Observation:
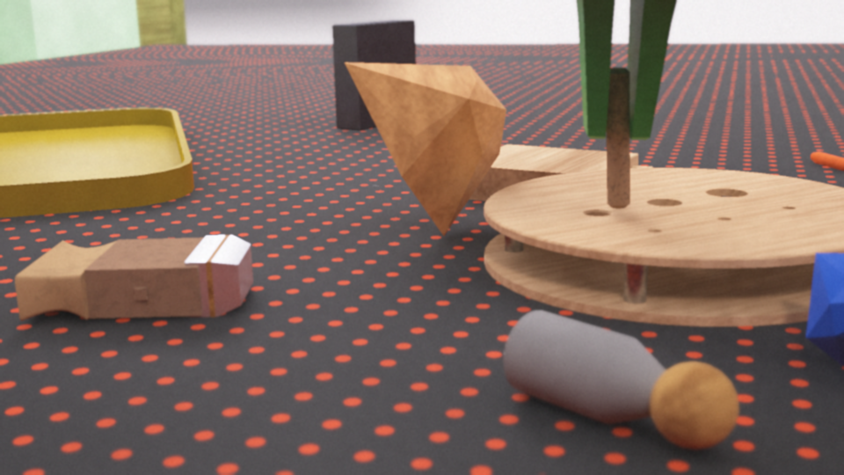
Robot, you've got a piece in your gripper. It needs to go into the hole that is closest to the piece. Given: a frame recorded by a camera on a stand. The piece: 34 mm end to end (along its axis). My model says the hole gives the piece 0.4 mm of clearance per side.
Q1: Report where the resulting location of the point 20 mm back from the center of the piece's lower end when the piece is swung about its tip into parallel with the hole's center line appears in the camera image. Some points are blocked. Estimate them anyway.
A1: (620, 126)
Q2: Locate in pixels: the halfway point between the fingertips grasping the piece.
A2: (615, 135)
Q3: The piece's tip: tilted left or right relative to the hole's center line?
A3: right
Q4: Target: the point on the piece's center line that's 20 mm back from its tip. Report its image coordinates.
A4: (618, 126)
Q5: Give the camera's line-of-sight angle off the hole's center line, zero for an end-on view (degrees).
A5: 77
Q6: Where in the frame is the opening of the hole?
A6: (597, 212)
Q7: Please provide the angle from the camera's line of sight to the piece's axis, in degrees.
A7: 75
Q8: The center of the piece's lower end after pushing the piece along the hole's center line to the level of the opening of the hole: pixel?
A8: (618, 212)
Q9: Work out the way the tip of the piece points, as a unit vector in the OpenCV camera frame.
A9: [0.06, 0.96, 0.27]
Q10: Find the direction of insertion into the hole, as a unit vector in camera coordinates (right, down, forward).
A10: [0.02, 0.97, 0.25]
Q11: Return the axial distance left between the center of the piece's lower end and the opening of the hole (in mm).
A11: 1.5
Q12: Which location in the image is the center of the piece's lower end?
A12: (618, 206)
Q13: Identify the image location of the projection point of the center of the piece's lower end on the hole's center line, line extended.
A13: (597, 207)
